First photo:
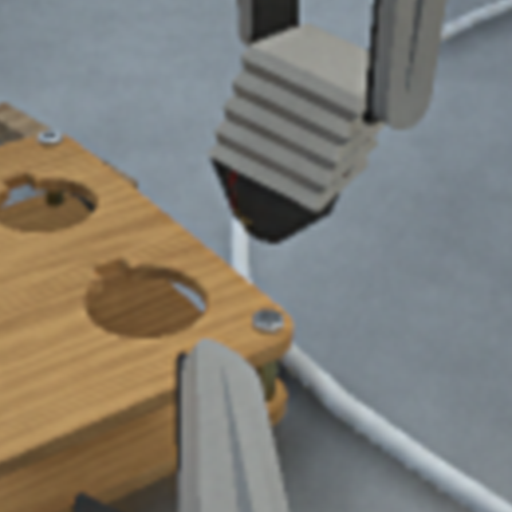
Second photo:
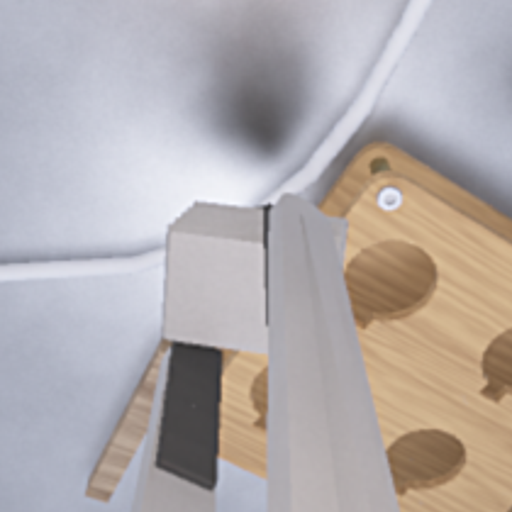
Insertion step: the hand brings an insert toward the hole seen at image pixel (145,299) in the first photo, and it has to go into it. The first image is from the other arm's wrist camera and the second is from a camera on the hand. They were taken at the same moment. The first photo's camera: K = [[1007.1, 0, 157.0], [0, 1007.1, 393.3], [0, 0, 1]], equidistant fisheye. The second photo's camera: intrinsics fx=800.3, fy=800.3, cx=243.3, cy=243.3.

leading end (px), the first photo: x=263, y=231
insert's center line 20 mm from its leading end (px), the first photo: x=296, y=149
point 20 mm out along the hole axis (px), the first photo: x=144, y=211
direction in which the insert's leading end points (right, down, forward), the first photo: [-0.28, 0.75, 0.60]
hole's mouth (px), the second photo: x=390, y=282
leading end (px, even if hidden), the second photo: x=276, y=241
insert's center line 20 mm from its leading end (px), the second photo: x=263, y=265
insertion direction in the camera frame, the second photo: [0.02, -0.50, 0.87]
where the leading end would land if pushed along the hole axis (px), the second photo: x=276, y=236
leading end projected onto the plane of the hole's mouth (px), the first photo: x=262, y=241

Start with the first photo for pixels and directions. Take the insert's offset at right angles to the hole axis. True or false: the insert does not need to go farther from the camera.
True

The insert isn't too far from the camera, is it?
Yes, it is.

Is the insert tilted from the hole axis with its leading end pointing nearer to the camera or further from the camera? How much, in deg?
4 deg nearer

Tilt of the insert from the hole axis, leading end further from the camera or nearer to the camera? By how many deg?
4 deg nearer

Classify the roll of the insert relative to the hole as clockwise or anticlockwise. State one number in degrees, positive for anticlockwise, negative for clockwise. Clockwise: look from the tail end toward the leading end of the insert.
+29

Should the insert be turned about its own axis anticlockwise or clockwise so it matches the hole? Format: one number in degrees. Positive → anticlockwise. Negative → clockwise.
-29

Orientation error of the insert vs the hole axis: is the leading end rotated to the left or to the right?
left

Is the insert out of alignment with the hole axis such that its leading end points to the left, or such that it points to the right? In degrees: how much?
17 deg left
